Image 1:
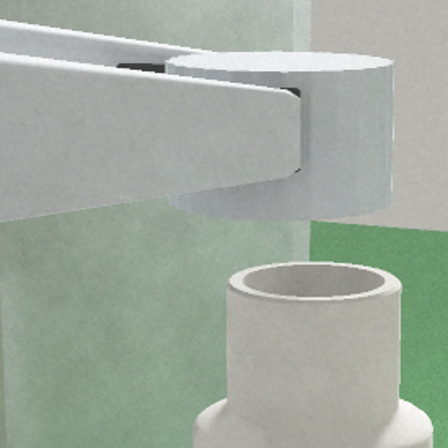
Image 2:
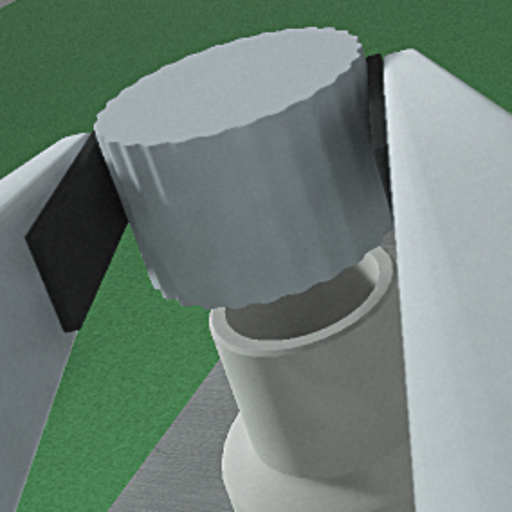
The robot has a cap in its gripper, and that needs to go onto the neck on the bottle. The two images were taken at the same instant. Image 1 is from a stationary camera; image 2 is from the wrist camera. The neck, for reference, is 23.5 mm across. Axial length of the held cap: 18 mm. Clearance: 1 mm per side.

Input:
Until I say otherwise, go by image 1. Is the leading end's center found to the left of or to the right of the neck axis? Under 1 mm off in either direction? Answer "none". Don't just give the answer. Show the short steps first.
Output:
Leading end at (280, 200), neck at (313, 280)
Gap along the axis ≈ 11.0 mm
Pushed straight on, it lands at (280, 280)
Its miss has a component of 33.1 px to the left
Scale that way ≈ 7.48 px/mm
Offset = 33.1 / 7.48 = 4.4 mm
Answer: Left
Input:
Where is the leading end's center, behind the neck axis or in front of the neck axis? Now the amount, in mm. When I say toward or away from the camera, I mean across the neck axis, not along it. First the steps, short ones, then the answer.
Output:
Image 1: leading end at (280, 200), neck at (313, 280)
Image 2: leading end at (276, 227), neck at (301, 288)
Let g be the gap along the axis, d the offset away from image 1's camera, and s the offset to the right in image 1
s ≈ -4.4 mm
In image 1 it looks 10.6 mm out along the axis: 0.97 g + 0.23 d = 10.6
In image 2 it looks -0.5 mm across the axis (right is positive): -0.97 d + 0.24 s = -0.5
Solving: g = 11.1 mm, d = -0.6 mm
Answer: In front, 0.6 mm
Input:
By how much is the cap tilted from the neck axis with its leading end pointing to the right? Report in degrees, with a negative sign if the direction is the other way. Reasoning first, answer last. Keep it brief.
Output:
Leading end at (280, 200)
10 mm back along its center line: (280, 125)
If it were straight, that would be at (280, 125)
The difference has a component of 0.0 px to the right
At about 7.66 px/mm, that's 0.0 / 7.66 = 0.0 mm
Its top leans asin(0.0 / 10) = 0° that way
Answer: 0
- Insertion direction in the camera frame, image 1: [-0.01, 0.98, 0.22]
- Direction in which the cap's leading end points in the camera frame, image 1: [-0.01, 0.98, 0.22]
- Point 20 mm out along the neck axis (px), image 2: (253, 141)
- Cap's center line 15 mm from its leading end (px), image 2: (237, 108)
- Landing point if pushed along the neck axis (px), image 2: (303, 309)
